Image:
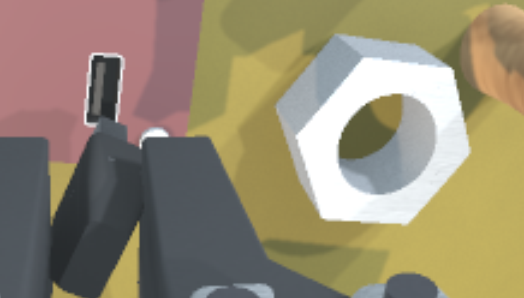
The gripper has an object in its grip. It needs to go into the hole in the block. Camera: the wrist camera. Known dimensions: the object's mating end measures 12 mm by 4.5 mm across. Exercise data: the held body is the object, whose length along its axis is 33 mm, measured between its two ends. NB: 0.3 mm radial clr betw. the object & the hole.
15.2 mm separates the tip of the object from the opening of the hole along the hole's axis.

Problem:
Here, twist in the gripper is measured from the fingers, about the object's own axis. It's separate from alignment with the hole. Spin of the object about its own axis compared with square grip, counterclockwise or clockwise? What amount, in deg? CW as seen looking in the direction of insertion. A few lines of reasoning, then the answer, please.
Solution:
Across its tip, its midline runs from (85, 148) to (112, 158)
Square in the fingers, that would run from (84, 153) to (113, 153)
So it's rolled about 22° clockwise
Answer: Clockwise, 22°
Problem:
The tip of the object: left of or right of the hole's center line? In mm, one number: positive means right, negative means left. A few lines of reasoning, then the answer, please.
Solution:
Tip at (99, 153), hole at (103, 90)
Gap along the axis ≈ 15.2 mm
Pushed straight in, it lands at (98, 118)
Its miss has a component of 6.7 px left
Scale that way ≈ 5.76 px/mm
Offset = 6.7 / 5.76 = 1.2 mm
Answer: -1.2
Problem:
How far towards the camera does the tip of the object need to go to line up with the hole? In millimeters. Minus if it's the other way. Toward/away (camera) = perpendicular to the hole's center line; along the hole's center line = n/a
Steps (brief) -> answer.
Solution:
Tip at (99, 153), hole at (103, 90)
Gap along the axis ≈ 15.2 mm
Pushed straight in, it lands at (98, 118)
Its miss has a component of 27.8 px farther from the camera
Scale that way ≈ 5.4 px/mm
Offset = 27.8 / 5.4 = 5.1 mm
Answer: 5.1
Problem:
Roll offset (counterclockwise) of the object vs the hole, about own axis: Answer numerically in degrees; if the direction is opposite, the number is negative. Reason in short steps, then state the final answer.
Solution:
Across its tip, its midline runs from (85, 148) to (112, 158)
Matched to the hole, that would run from (84, 152) to (113, 154)
So it's rolled about 17° clockwise
Answer: -17
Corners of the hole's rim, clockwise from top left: (92, 54), (121, 57), (114, 125), (86, 123)
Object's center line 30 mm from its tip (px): (94, 251)
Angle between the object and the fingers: 4°
